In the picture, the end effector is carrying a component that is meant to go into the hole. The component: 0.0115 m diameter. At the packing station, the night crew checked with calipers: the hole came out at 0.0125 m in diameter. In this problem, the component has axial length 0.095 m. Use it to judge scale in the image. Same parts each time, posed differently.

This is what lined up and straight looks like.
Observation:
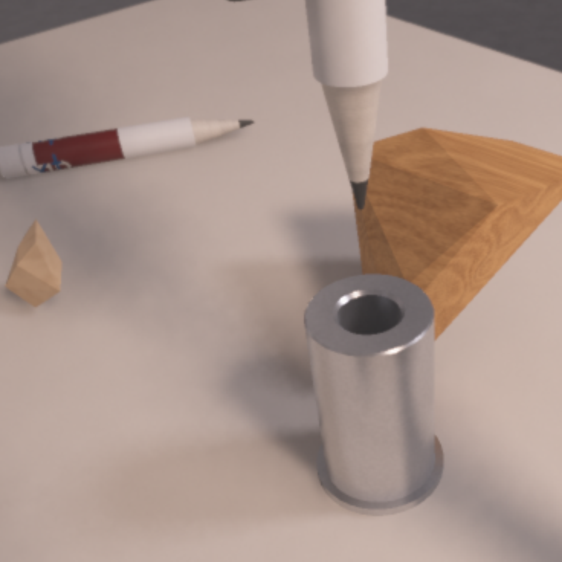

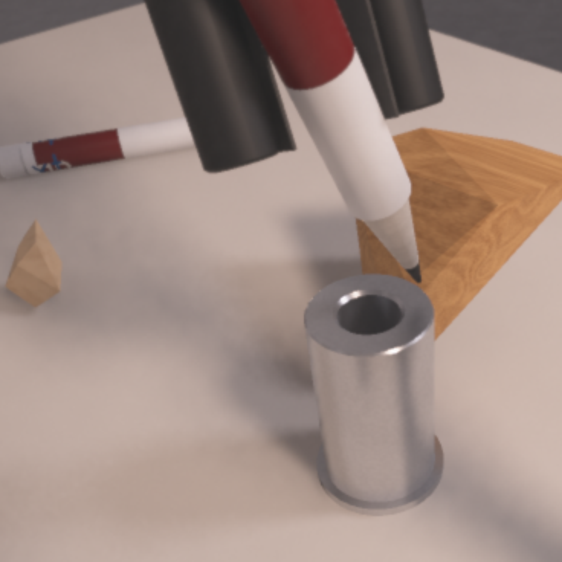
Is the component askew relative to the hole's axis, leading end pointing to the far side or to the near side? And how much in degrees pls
far side, 13 degrees

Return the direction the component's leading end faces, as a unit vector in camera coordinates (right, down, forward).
[0.31, 0.54, 0.78]

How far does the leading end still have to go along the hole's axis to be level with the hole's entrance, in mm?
3.5 mm
